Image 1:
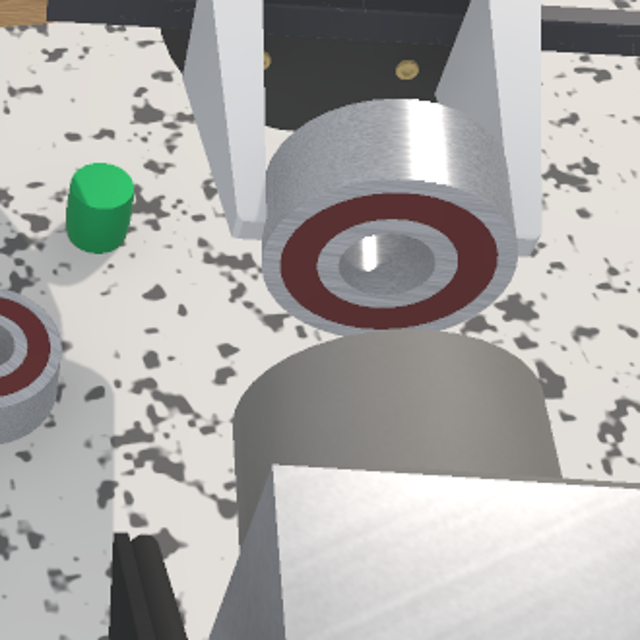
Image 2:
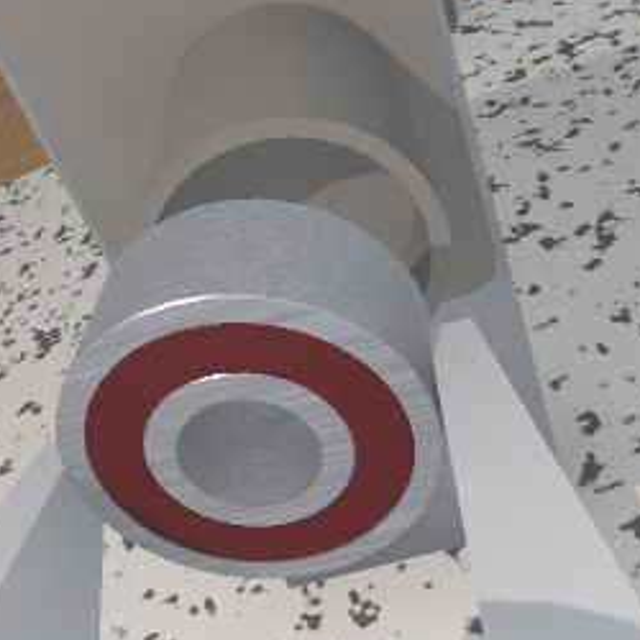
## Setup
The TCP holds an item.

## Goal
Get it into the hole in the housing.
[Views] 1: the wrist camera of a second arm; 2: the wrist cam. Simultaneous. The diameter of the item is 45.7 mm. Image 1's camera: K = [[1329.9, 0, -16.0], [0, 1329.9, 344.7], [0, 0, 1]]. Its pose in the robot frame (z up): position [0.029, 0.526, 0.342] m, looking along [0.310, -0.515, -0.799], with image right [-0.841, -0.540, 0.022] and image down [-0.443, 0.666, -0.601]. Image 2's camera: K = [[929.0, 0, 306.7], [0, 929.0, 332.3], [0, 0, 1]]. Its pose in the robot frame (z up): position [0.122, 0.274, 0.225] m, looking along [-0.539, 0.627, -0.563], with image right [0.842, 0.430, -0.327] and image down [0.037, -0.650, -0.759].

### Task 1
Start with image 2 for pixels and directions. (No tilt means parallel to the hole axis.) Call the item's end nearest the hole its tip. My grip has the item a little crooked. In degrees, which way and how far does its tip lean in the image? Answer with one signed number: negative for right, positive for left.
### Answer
-4°
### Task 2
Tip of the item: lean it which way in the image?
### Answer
Left
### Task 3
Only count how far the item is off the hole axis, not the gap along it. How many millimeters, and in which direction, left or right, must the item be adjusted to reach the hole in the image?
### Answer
4.3 mm, right
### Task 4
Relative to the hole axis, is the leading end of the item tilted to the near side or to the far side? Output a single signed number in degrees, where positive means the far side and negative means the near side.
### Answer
-1
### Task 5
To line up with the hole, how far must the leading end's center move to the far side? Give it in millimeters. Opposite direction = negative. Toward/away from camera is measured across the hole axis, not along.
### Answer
+6.1
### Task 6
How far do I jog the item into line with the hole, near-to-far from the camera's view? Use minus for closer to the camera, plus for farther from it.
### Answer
+6.1 mm
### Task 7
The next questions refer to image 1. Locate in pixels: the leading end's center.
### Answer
(386, 265)
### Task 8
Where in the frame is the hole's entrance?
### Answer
(384, 420)
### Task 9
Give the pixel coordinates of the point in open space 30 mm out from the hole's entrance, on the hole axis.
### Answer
(366, 290)
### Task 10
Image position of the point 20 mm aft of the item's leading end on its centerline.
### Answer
(382, 187)
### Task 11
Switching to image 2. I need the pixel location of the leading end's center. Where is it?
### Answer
(263, 348)
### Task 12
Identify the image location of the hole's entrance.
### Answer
(291, 268)
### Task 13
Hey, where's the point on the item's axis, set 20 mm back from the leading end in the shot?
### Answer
(249, 452)
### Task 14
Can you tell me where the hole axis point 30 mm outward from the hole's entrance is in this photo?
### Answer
(295, 382)
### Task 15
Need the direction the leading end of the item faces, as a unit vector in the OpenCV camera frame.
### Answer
[0.05, -0.60, 0.80]
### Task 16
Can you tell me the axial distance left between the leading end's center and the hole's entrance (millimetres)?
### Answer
30.2 mm
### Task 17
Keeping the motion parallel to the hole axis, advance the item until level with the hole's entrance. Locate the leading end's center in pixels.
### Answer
(265, 236)
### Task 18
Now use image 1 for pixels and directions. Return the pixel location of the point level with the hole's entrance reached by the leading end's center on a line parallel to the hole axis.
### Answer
(406, 398)
